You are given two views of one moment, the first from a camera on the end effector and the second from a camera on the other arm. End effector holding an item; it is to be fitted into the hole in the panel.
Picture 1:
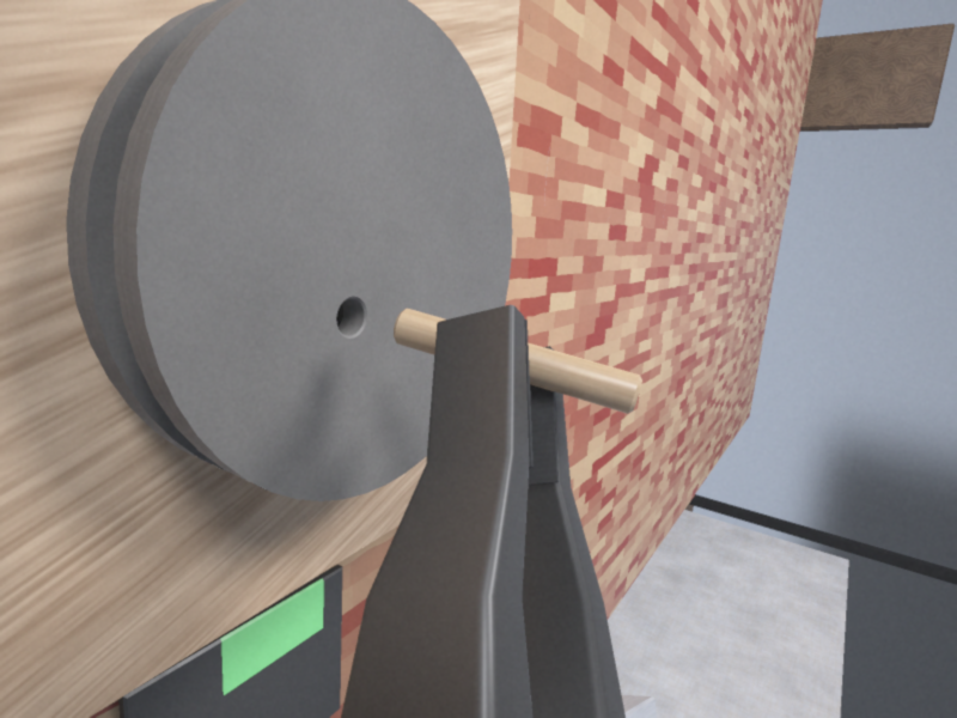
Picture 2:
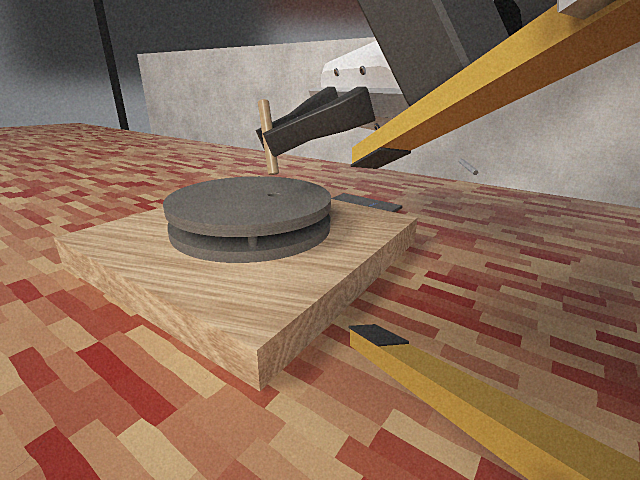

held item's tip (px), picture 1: (400, 325)
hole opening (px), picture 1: (352, 317)
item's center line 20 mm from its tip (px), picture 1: (502, 355)
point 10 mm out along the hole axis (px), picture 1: (390, 324)
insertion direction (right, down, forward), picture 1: [-0.83, -0.17, 0.53]
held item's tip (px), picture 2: (273, 174)
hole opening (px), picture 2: (274, 194)
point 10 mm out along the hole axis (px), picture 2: (273, 179)
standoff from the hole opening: 13 mm
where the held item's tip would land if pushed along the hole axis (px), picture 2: (274, 194)
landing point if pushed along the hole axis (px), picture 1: (349, 315)

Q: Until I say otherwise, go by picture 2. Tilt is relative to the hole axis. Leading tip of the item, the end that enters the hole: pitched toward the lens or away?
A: Toward the lens

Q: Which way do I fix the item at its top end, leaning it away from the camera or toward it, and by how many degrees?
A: Toward the camera, 19°
